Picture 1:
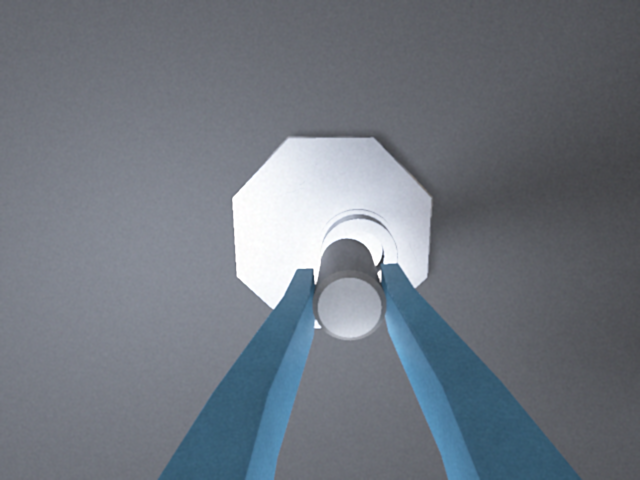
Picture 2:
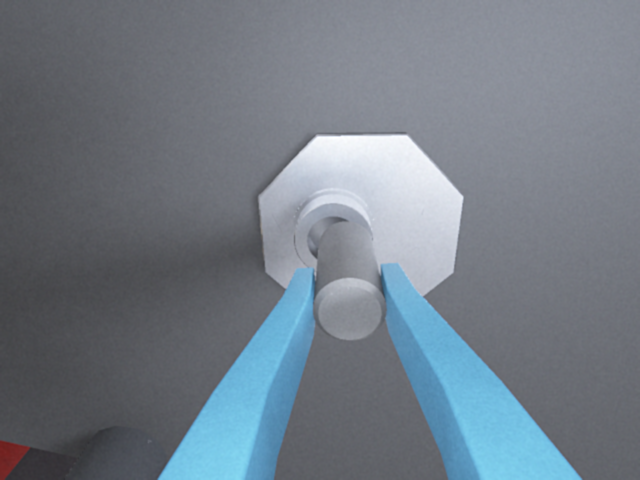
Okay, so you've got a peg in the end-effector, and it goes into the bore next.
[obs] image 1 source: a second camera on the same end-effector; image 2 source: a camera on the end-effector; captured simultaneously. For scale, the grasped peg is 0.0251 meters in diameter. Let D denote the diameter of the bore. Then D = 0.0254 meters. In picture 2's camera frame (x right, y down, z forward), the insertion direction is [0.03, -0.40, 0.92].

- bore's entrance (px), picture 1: [358, 257]
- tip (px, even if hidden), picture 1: [346, 262]
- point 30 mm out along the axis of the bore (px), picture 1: [361, 275]
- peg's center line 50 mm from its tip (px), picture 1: [349, 300]
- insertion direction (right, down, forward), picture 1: [0.04, -0.23, 0.97]
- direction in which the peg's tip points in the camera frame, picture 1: [0.04, -0.22, 0.97]
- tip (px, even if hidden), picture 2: [345, 245]
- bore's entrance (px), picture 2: [333, 241]
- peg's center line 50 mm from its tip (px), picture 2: [349, 302]
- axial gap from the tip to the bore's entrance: 7.2 mm
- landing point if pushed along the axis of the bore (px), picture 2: [345, 239]
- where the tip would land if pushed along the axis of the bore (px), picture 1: [346, 258]

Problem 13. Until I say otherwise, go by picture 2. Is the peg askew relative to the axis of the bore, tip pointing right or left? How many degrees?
0 degrees

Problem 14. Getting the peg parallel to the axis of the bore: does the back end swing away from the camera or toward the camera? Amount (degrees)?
0 degrees
